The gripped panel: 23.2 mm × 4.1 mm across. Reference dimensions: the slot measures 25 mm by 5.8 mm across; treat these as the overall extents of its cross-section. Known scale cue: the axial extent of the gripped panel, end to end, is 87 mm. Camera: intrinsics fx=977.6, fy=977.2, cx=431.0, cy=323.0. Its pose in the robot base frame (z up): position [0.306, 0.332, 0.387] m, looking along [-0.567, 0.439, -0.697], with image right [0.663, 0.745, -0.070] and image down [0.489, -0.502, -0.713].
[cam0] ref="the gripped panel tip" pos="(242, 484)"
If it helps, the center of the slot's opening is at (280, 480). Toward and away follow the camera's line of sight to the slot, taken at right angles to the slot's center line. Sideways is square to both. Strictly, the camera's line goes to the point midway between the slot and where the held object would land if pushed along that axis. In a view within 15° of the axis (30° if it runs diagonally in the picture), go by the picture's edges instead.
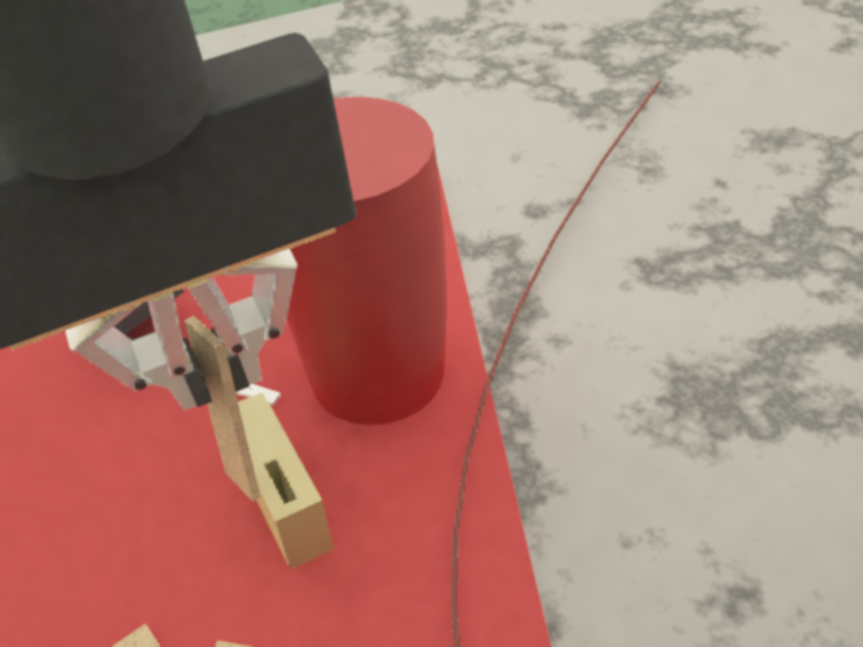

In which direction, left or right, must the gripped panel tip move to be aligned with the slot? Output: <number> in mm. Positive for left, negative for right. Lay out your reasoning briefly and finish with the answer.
Tip at (242, 484), slot at (280, 480)
Gap along the axis ≈ 1.2 mm
Pushed straight in, it lands at (243, 486)
Its miss has a component of 36.6 px left
Scale that way ≈ 2.3 px/mm
Offset = 36.6 / 2.3 = 15.9 mm
=> -15.9
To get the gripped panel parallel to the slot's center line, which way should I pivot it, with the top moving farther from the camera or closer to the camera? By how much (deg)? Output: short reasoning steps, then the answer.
If it were straight, the gripped panel would be seen about 39° from end-on
It's seen about 45° from end-on
Its top leans 45 - 39 = 6° farther from the camera, so its tip points closer to the camera
=> Closer, 6 deg
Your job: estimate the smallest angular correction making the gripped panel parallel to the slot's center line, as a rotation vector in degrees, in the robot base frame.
[5, 4, 0]
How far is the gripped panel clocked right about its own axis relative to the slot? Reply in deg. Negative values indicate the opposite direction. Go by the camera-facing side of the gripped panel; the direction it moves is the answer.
13
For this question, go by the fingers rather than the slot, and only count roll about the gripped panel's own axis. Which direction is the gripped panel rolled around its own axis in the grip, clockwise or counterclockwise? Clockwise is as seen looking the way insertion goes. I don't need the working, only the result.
Counterclockwise
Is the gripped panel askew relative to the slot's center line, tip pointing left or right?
Left
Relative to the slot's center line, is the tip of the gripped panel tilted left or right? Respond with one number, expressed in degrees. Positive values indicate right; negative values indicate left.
-3
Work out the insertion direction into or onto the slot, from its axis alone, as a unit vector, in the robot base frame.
[0.00, 0.00, -1.00]
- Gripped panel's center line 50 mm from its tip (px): (221, 401)
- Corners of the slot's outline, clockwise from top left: (264, 464), (276, 459), (296, 498), (284, 503)
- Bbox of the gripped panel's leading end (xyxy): [225, 468, 260, 501]
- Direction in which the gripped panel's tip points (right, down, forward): [0.06, 0.79, 0.61]
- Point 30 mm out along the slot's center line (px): (267, 438)
